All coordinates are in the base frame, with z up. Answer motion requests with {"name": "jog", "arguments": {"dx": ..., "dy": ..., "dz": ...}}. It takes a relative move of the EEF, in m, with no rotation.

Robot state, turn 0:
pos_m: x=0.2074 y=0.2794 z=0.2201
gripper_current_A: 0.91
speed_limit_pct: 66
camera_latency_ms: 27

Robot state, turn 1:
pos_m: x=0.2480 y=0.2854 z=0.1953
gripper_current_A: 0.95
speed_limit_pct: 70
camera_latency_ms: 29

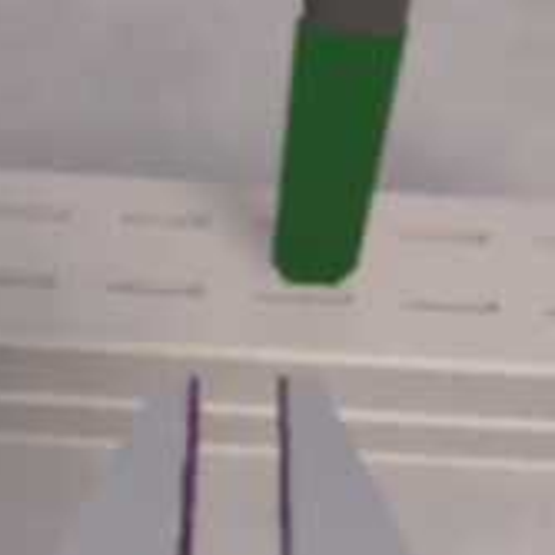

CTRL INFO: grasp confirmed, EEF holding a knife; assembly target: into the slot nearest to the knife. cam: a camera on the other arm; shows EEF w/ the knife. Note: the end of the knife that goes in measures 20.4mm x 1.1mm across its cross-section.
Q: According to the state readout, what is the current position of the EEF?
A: x=0.2480 y=0.2854 z=0.1953
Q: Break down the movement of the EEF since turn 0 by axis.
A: x=0.0406 y=0.0060 z=-0.0248
